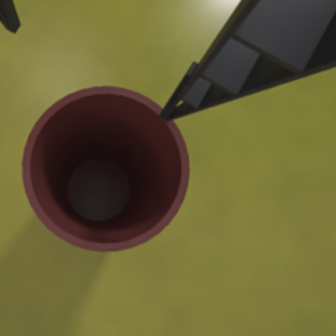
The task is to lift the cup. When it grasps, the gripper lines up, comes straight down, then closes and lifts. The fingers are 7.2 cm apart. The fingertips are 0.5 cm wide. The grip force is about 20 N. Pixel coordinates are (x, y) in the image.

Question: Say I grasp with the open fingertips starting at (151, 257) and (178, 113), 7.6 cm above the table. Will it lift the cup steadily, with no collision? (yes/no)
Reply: no
